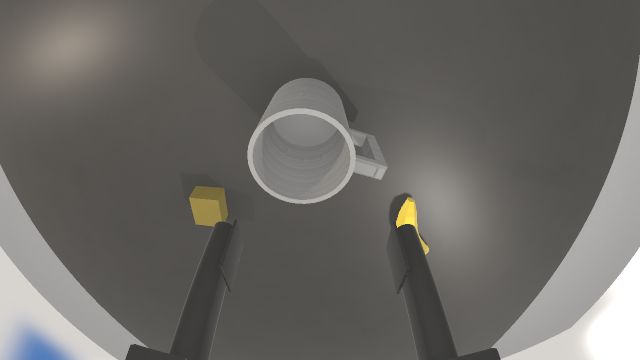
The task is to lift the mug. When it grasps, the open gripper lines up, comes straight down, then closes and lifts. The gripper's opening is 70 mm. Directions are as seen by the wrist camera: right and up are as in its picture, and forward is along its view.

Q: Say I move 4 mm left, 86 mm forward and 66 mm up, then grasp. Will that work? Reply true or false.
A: false
